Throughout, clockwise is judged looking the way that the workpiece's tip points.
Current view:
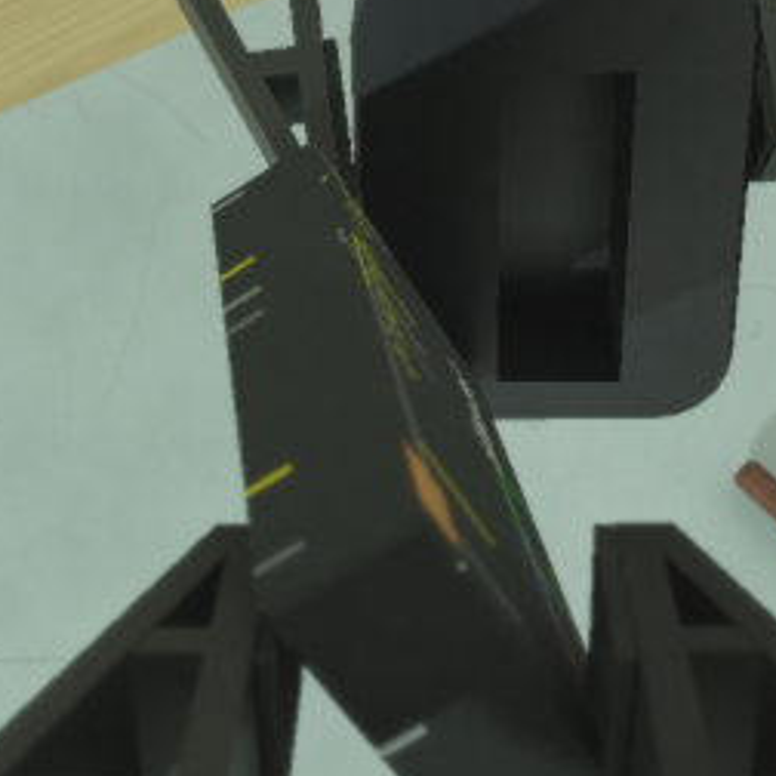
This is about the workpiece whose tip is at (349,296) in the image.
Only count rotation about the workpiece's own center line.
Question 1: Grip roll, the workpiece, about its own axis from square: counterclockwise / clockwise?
counterclockwise
